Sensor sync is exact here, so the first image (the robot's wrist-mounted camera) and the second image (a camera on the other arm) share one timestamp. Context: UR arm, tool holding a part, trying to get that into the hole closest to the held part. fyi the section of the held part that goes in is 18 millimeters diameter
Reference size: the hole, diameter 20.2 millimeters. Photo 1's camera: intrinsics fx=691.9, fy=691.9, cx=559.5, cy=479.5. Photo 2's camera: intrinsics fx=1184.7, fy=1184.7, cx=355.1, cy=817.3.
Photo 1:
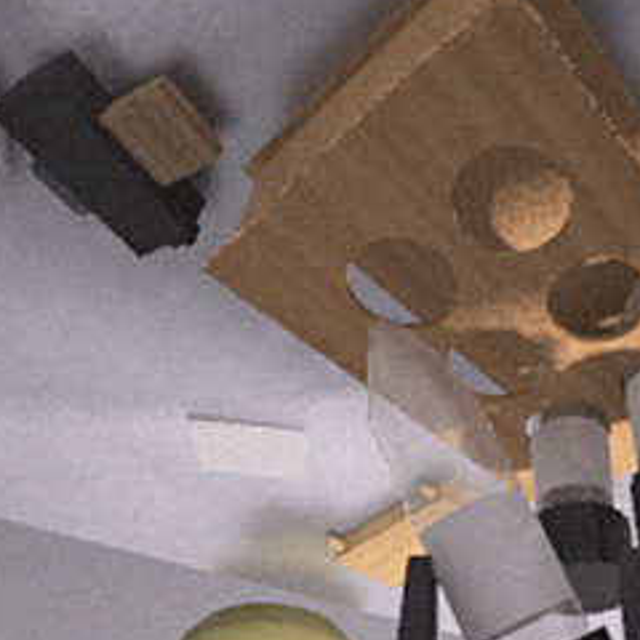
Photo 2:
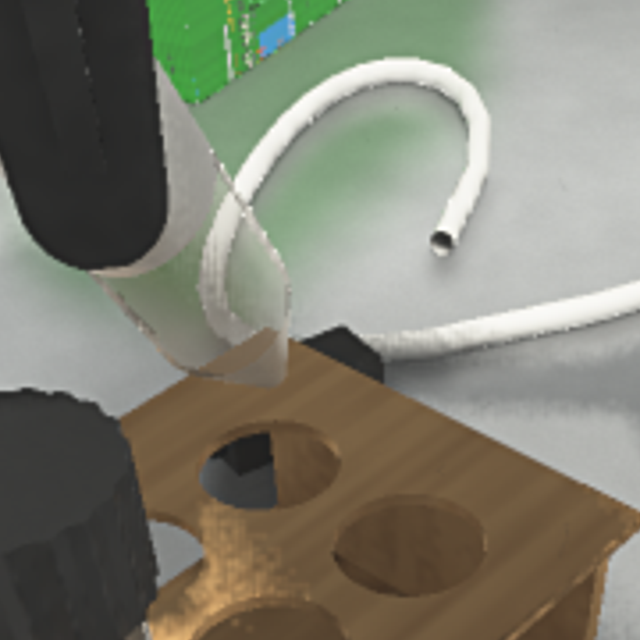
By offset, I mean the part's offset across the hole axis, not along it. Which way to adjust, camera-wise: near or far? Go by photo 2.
Near.

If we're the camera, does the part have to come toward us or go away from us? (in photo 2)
toward us

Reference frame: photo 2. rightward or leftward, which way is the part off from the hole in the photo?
rightward

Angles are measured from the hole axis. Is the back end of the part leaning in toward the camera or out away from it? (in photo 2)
toward

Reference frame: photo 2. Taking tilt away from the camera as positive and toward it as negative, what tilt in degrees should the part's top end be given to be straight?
+26°

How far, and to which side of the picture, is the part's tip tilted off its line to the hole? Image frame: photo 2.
19° to the right

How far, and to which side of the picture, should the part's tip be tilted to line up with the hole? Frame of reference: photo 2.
19° to the left
